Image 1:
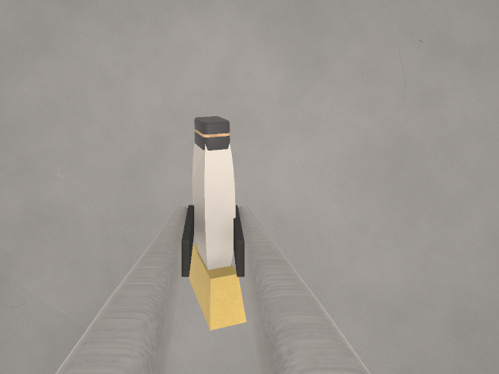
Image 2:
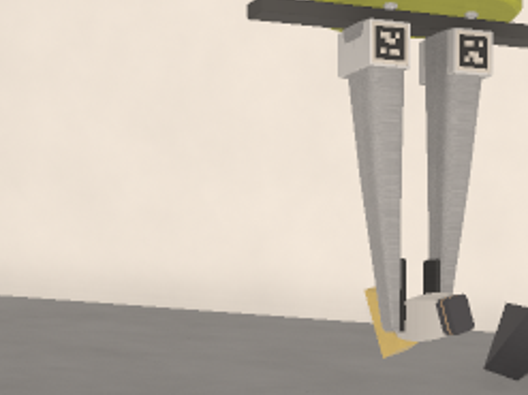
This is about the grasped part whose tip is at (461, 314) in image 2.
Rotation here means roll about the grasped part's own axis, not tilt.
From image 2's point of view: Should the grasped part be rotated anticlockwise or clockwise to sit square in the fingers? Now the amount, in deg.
17° clockwise

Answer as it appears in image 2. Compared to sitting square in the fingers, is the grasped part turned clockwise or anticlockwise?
Anticlockwise

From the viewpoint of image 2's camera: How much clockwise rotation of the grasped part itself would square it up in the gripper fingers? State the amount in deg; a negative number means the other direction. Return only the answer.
+17

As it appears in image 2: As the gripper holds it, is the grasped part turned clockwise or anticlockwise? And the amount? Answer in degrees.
17° anticlockwise
